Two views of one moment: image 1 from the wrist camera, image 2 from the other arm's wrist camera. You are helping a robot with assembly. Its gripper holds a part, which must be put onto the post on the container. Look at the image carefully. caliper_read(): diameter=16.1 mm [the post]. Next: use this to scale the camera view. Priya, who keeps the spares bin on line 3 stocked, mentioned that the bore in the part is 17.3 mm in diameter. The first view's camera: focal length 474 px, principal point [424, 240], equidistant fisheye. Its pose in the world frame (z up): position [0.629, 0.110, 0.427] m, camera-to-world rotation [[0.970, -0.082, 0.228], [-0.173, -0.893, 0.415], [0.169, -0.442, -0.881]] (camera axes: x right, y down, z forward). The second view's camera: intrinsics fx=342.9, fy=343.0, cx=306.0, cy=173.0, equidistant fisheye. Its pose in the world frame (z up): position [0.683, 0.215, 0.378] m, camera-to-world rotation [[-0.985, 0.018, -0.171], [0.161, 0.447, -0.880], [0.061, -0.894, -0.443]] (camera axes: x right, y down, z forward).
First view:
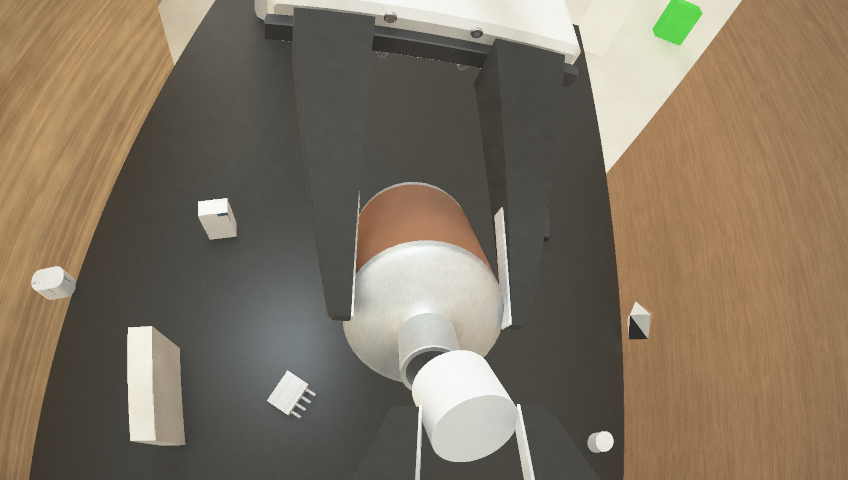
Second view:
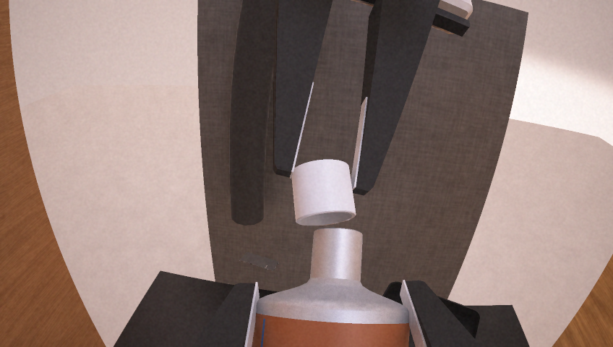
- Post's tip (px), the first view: [432, 372]
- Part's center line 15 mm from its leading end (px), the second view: [320, 176]
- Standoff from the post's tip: 4.3 mm
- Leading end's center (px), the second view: [326, 219]
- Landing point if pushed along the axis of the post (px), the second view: [325, 232]
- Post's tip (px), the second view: [338, 233]
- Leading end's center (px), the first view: [451, 383]
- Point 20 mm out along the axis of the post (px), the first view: [440, 428]
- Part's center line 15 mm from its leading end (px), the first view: [472, 424]
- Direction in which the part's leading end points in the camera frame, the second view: [0.10, 0.93, -0.35]
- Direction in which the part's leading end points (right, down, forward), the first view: [-0.26, -0.36, 0.89]
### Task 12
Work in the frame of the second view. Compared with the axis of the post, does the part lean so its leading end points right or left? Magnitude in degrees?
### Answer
Right, 10°
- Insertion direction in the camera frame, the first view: [-0.08, -0.37, 0.92]
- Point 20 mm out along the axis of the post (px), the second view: [341, 176]
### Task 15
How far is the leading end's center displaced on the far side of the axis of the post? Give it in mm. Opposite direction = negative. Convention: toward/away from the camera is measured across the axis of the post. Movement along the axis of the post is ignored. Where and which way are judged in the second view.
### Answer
-0.5
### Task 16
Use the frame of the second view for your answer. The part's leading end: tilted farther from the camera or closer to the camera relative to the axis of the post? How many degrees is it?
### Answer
Farther, 2°
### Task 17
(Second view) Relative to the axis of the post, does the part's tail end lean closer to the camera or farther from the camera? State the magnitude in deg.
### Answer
Closer, 2°
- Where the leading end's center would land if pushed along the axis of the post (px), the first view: [449, 372]
